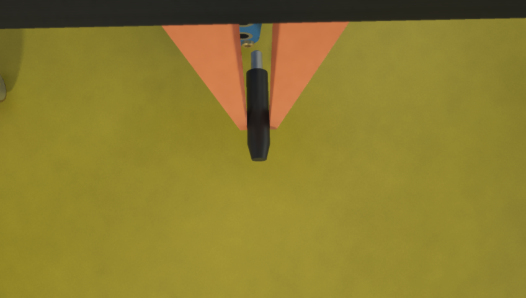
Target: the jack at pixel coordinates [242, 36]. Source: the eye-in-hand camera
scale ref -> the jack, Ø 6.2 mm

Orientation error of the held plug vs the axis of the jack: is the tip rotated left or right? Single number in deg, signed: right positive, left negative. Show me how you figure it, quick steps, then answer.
Tip at [256, 52]
50 mm back along its center line: [259, 154]
If it were straight, that would be at [258, 157]
The difference has a component of 0.1 px left
At about 2.22 px/mm, that's 0.1 / 2.22 = 0.0 mm
Its rear end leans asin(0.0 / 50) = 0° that way
Final answer: 0
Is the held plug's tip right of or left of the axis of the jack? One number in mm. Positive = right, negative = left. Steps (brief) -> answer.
Tip at [256, 52], jack at [242, 36]
Gap along the axis ≈ 8.5 mm
Pushed straight in, it lands at [256, 34]
Its miss has a component of 13.7 px right
Scale that way ≈ 2.1 px/mm
Offset = 13.7 / 2.1 = 6.5 mm
Final answer: 6.5
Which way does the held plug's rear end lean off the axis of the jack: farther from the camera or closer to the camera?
Closer
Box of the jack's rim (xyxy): [235, 33, 248, 38]
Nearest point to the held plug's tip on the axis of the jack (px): [242, 53]
